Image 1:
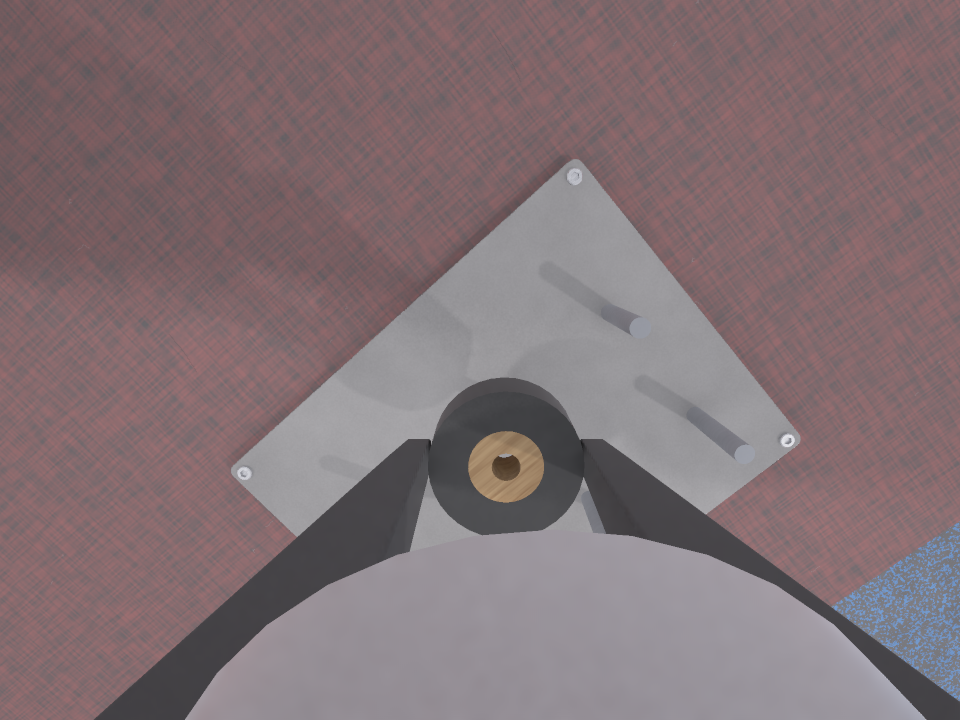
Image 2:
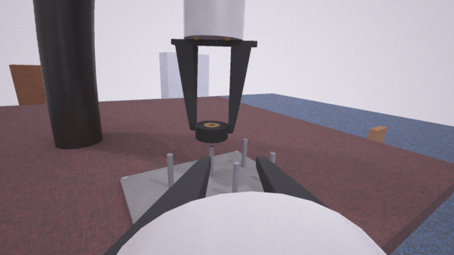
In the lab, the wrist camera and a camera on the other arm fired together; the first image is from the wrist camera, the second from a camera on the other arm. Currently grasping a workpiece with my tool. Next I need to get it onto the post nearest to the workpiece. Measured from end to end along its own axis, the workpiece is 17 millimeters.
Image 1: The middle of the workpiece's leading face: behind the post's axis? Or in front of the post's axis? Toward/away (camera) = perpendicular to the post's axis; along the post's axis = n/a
in front
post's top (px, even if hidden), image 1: [505, 439]
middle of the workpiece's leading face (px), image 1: [504, 445]
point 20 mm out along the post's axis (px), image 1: [507, 464]
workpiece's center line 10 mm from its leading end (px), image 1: [505, 457]
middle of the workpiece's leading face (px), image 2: [211, 137]
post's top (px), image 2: [211, 146]
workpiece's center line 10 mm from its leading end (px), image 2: [211, 130]
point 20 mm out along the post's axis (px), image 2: [211, 131]
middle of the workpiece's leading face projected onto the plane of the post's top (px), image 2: [211, 145]
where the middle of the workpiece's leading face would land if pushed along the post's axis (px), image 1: [503, 433]

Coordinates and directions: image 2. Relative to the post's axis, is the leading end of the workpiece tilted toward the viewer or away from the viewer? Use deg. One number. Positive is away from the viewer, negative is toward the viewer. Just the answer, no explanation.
0

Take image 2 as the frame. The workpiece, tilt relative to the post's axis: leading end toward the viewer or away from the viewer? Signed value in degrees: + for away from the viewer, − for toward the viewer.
0
